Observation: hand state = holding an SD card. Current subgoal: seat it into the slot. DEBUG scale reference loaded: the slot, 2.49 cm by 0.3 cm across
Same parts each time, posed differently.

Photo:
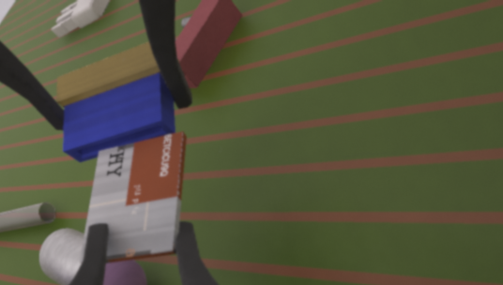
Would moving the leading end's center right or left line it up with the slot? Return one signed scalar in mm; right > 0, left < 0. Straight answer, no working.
-6.0

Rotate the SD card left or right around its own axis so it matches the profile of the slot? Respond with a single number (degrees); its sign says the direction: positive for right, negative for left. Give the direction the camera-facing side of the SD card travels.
-1
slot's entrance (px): [118, 143]
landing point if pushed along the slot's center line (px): [141, 134]
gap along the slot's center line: 2.5 mm

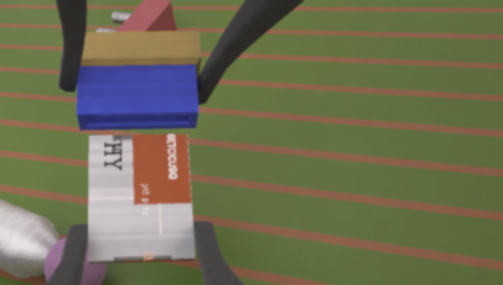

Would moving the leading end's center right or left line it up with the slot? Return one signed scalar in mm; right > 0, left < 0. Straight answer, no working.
0.0

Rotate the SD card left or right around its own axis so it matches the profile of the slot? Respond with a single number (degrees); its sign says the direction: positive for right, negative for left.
0
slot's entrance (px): [138, 121]
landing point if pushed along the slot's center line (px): [138, 121]
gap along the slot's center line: 4.2 mm

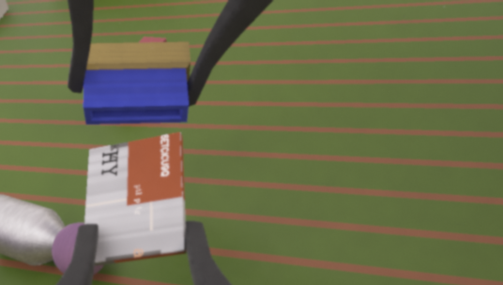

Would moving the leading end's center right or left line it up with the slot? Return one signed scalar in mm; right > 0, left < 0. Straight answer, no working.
0.5

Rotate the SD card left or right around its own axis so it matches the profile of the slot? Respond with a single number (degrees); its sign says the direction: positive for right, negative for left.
18
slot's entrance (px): [136, 115]
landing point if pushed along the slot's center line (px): [133, 85]
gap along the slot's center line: 18.7 mm

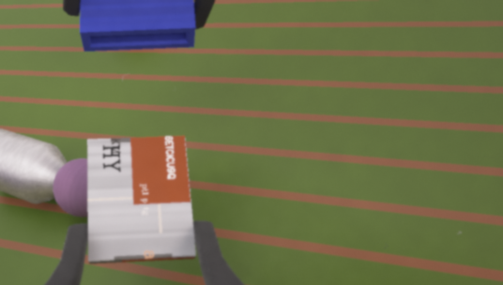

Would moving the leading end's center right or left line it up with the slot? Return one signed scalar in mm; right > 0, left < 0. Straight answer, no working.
1.2

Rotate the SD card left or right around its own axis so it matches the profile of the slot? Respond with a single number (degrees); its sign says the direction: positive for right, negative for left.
-2
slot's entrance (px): [138, 40]
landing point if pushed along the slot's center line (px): [134, 46]
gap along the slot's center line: 28.0 mm

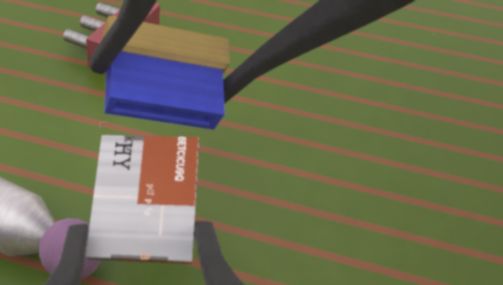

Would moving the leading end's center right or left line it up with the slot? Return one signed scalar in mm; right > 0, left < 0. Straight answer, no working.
3.6

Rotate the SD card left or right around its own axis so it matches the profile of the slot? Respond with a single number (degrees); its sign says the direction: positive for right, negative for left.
21
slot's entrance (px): [164, 114]
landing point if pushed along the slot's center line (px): [150, 111]
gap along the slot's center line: 7.5 mm

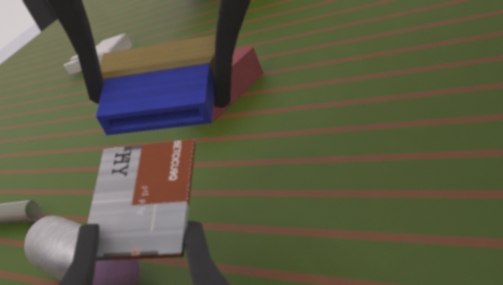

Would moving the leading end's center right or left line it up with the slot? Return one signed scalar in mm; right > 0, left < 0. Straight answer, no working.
0.0

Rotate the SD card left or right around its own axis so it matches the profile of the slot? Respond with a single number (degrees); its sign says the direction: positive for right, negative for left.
0
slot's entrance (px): [153, 120]
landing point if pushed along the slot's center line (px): [153, 120]
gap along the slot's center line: 8.8 mm

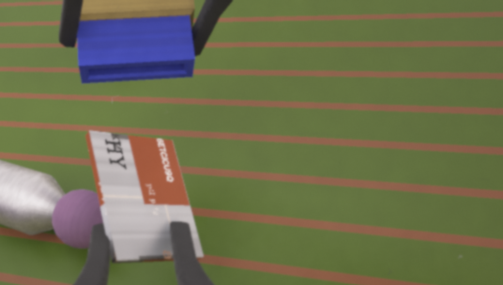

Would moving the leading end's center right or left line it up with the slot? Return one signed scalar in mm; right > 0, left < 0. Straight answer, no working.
3.0

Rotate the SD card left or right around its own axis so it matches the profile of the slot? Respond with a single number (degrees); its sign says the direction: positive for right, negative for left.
-32
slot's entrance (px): [137, 71]
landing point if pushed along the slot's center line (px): [125, 69]
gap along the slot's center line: 19.9 mm

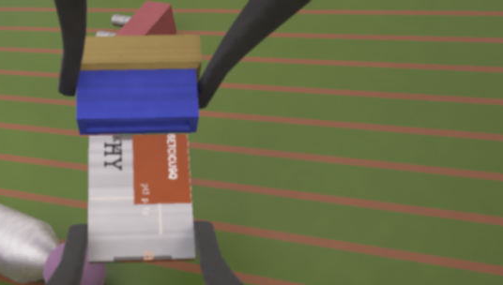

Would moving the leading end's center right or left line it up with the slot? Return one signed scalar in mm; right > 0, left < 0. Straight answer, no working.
0.0

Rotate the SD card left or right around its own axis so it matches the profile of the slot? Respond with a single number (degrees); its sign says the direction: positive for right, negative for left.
0
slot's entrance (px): [138, 126]
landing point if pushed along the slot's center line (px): [138, 126]
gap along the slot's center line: 2.8 mm
